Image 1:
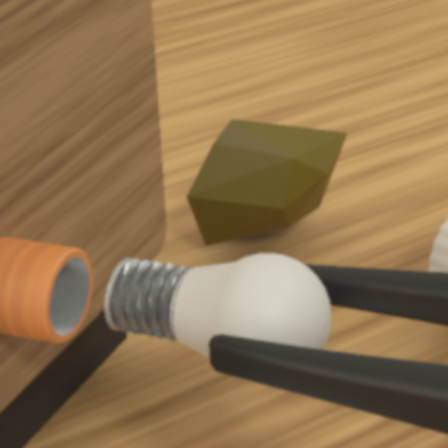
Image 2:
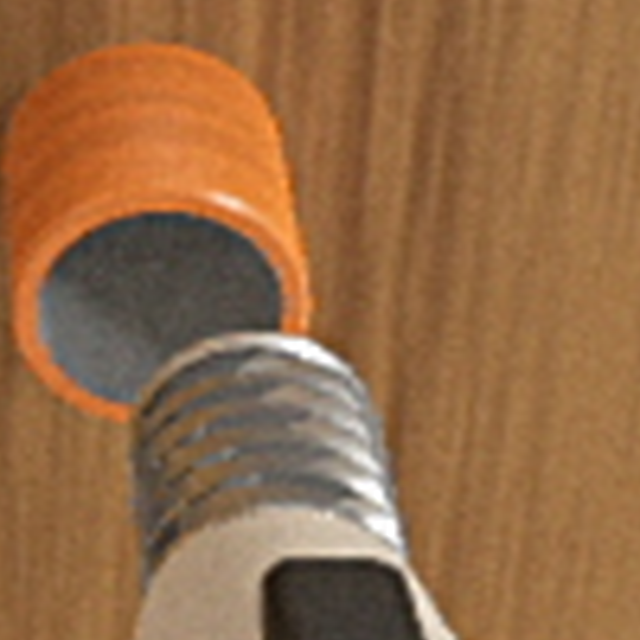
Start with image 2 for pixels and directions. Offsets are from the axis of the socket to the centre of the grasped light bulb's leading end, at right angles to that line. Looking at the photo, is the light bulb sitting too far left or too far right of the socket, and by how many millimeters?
Too far right, 4 mm
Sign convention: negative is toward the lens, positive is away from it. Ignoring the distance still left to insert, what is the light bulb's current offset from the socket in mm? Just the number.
-2
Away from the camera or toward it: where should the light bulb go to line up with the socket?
Away from it
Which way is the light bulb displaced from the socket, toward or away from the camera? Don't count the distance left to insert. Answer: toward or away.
toward
